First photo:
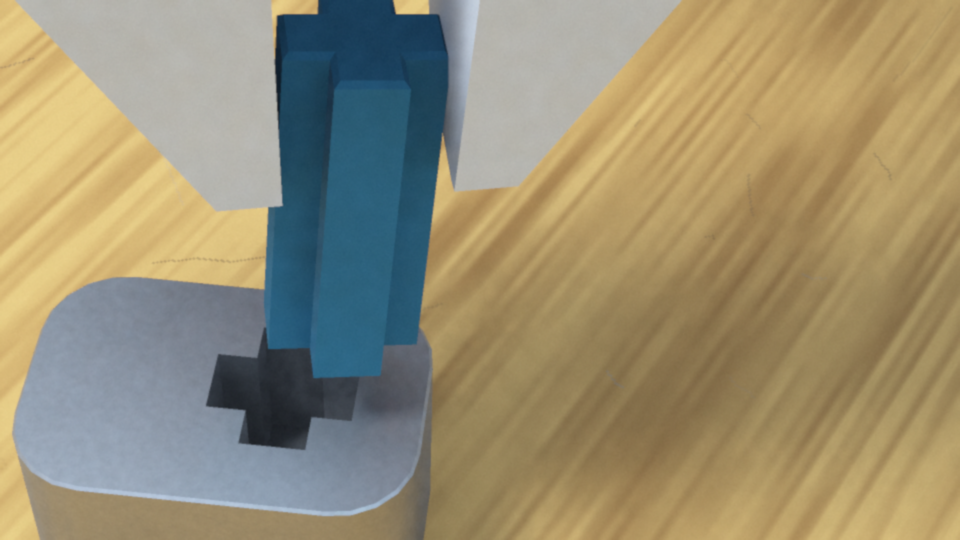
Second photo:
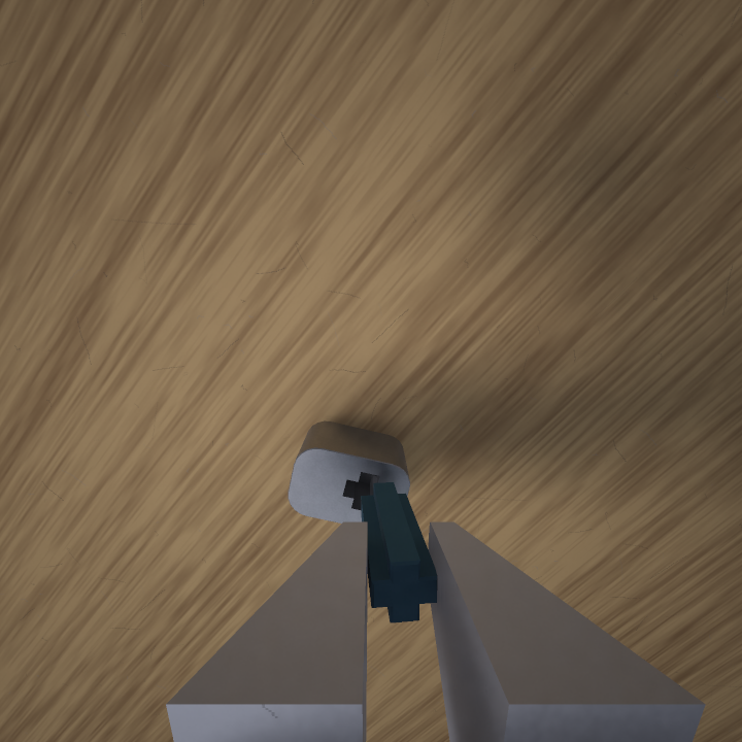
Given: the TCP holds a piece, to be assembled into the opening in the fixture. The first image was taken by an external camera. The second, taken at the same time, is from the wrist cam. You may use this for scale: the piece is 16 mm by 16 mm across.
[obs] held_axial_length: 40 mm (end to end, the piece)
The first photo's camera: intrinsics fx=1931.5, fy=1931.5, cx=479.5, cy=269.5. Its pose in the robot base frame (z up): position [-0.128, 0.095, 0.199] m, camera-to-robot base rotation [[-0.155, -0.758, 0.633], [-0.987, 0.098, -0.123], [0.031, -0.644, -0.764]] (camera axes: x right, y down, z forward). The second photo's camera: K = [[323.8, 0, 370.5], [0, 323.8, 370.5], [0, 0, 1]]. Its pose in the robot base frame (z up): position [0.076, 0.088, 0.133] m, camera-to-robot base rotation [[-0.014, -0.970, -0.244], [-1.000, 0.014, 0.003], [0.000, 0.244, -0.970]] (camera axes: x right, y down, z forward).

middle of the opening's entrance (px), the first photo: [284, 387]
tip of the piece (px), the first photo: [339, 327]
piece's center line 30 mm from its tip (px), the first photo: [357, 111]
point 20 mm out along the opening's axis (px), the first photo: [275, 271]
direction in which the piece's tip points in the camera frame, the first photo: [-0.11, 0.73, 0.68]
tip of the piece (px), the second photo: [383, 503]
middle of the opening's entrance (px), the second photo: [365, 492]
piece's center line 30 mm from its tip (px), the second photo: [398, 564]
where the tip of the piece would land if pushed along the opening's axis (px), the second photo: [382, 489]
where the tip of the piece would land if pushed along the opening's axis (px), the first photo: [341, 372]

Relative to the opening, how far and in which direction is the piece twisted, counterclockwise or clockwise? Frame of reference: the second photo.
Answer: It's twisted 14° counterclockwise.

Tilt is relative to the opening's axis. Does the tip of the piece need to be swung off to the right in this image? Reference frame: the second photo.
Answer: Yes.

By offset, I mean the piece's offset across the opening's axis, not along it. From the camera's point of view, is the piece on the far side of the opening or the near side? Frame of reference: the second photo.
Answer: The near side

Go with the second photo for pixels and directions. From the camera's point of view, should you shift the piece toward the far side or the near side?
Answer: The far side

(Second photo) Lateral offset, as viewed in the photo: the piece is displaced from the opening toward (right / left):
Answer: Right

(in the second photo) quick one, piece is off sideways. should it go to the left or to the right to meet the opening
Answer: to the left

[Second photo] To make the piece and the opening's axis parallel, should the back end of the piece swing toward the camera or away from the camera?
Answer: away
